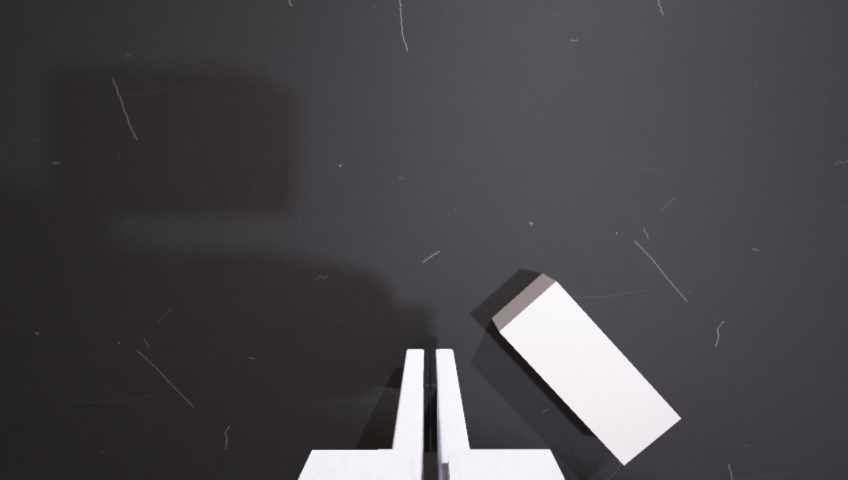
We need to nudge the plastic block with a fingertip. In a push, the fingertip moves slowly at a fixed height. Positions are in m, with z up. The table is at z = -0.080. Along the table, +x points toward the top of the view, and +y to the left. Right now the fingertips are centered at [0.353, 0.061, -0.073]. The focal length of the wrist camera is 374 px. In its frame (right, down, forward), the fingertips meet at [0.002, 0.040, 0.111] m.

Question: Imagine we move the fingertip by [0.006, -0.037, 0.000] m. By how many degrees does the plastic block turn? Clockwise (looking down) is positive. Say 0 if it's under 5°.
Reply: 29
